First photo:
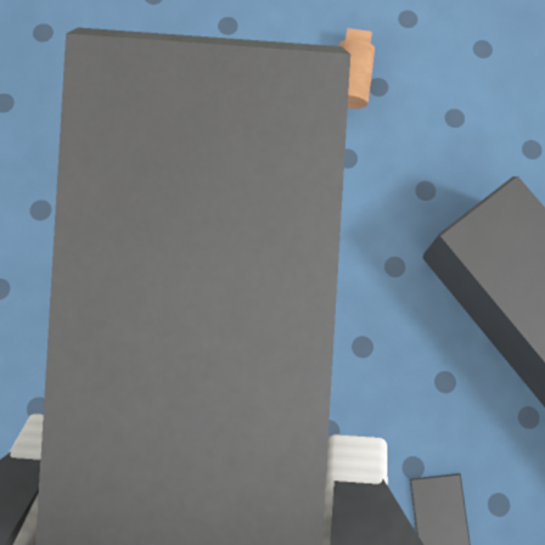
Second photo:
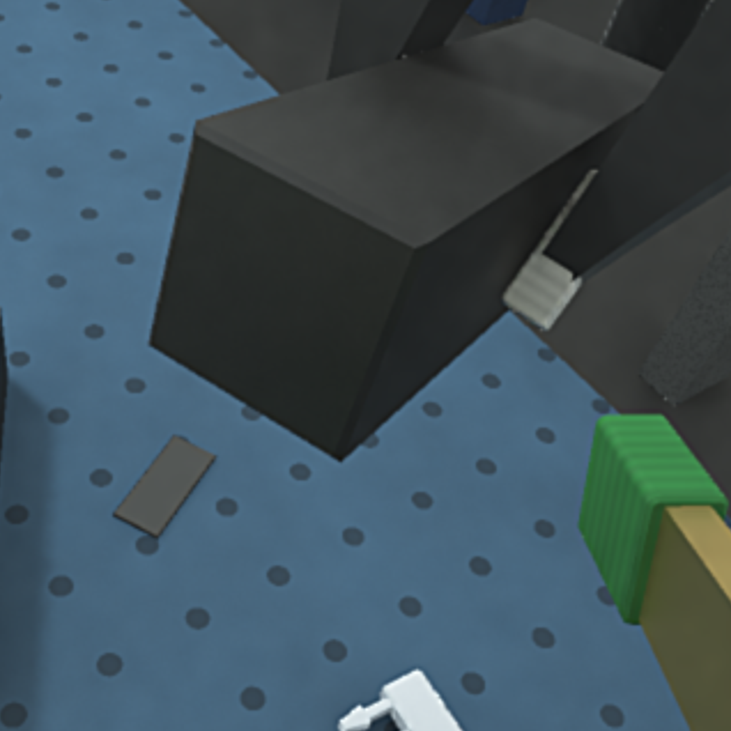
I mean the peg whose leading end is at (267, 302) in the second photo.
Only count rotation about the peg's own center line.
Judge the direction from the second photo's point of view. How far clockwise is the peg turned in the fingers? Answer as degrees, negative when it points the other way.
-6
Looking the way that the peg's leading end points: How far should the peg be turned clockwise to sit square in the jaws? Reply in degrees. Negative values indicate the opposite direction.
-6
